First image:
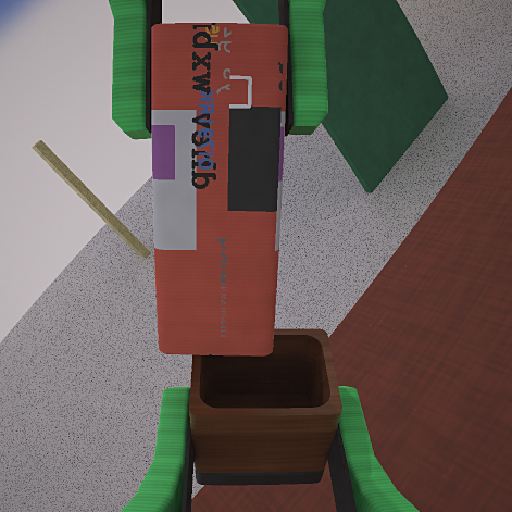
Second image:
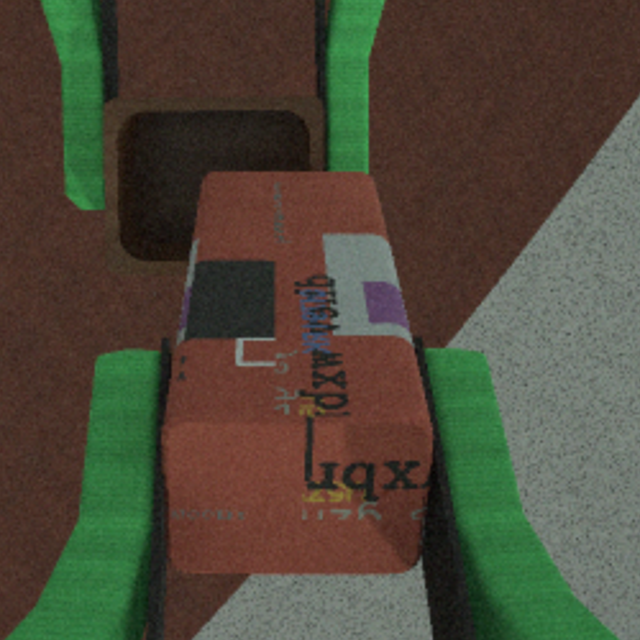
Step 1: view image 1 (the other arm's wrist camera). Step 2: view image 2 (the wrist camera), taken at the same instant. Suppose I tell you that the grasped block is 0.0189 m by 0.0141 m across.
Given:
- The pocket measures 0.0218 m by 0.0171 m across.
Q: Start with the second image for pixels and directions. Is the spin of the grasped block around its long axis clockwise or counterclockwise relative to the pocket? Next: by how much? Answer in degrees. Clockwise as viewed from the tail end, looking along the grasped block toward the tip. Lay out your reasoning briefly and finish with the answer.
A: Across its tip, its midline runs from (202, 229) to (372, 230)
Matched to the pocket, that would run from (202, 231) to (372, 229)
So it's rolled about 1° clockwise
=> clockwise, 1°

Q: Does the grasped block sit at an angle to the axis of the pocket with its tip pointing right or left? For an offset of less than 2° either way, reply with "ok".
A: ok

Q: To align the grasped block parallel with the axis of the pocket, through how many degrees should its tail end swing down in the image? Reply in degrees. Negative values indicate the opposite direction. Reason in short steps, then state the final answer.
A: Tip at (287, 230)
50 mm back along its center line: (295, 497)
If it were straight, that would be at (306, 312)
The difference has a component of 191.9 px down in the image
At about 13.78 px/mm, that's 191.9 / 13.78 = 13.9 mm
Its tail end leans asin(13.9 / 50) = 16° that way, so its tip points up in the image
=> -16

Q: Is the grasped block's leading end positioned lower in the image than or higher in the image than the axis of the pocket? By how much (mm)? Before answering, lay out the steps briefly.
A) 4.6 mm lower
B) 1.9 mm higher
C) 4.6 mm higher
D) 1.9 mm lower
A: Tip at (287, 230), pocket at (213, 186)
Gap along the axis ≈ 3.2 mm
Pushed straight in, it lands at (286, 227)
Its miss has a component of 40.8 px down in the image
Scale that way ≈ 8.81 px/mm
Offset = 40.8 / 8.81 = 4.6 mm
=> A
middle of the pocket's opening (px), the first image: (264, 368)
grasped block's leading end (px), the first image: (216, 336)
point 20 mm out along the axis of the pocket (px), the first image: (271, 276)
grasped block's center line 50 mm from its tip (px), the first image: (220, 33)
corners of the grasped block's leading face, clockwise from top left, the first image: (167, 317), (268, 319), (273, 357), (157, 355)
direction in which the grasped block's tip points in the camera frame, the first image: [-0.02, 0.92, 0.40]
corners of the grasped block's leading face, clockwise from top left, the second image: (201, 169), (375, 170), (370, 288), (202, 287)
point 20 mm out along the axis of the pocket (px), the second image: (206, 201)
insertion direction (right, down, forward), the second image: [0.06, -0.01, 1.00]
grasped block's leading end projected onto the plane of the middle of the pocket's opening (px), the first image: (216, 349)
